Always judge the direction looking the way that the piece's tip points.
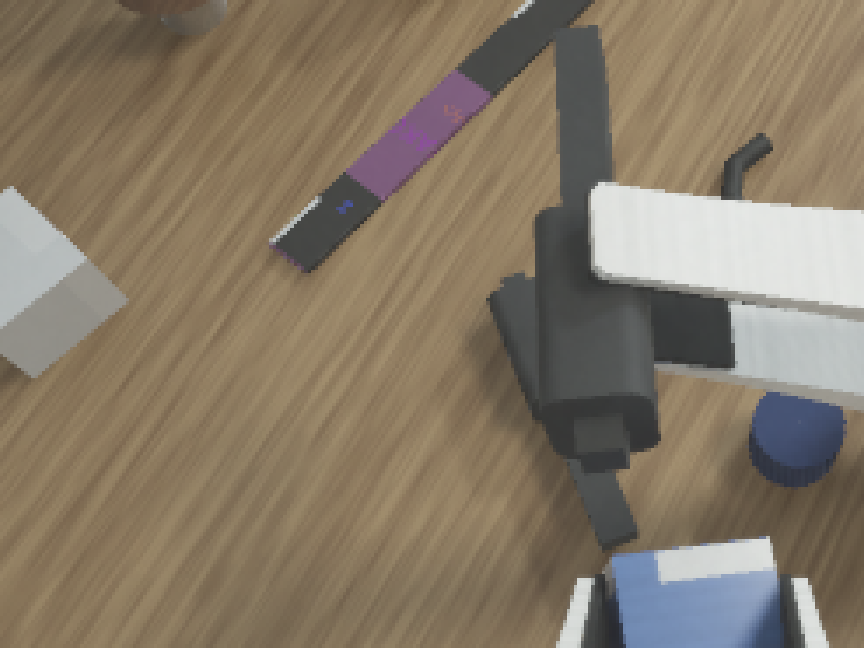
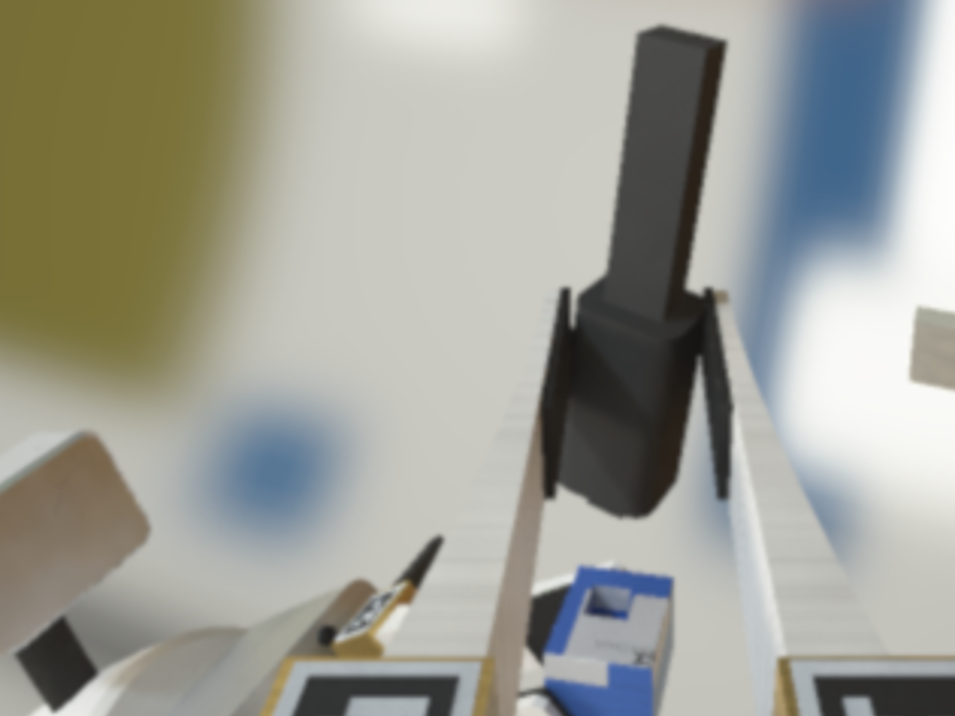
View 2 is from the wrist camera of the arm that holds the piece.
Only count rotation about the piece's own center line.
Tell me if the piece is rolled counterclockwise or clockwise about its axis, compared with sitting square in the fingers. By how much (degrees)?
Clockwise, 27°
